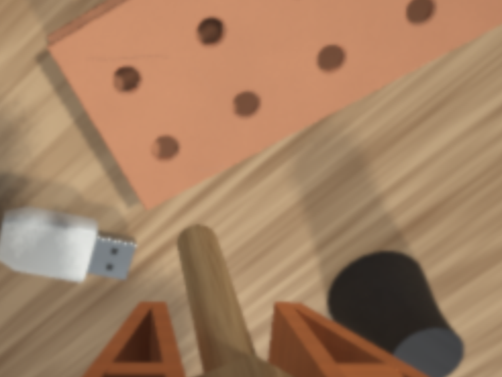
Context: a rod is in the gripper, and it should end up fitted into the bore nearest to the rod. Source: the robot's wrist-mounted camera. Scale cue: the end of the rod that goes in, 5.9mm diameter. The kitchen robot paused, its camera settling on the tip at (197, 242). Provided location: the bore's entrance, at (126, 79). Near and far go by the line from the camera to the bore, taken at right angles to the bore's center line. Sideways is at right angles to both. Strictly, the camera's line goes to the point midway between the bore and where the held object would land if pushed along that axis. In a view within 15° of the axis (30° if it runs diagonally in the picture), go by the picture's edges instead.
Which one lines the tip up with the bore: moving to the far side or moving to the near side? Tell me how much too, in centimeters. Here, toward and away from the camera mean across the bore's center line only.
near side, 0.7 cm
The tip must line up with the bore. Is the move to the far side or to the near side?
near side
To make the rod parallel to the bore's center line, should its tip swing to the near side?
yes
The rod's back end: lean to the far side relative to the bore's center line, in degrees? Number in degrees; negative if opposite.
-4
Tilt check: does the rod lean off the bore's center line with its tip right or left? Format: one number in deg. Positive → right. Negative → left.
+3
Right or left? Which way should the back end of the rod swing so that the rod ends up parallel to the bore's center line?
right
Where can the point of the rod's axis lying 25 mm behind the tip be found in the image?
(225, 347)
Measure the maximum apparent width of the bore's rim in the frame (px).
27 px
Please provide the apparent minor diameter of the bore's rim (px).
26 px
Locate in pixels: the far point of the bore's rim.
(131, 91)
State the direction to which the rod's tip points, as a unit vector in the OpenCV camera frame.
[0.03, -0.39, 0.92]
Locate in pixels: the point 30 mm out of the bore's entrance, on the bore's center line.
(142, 121)
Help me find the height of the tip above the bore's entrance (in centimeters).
6.6 cm
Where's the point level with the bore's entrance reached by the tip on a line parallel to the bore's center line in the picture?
(140, 104)
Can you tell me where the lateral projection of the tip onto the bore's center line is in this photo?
(175, 206)
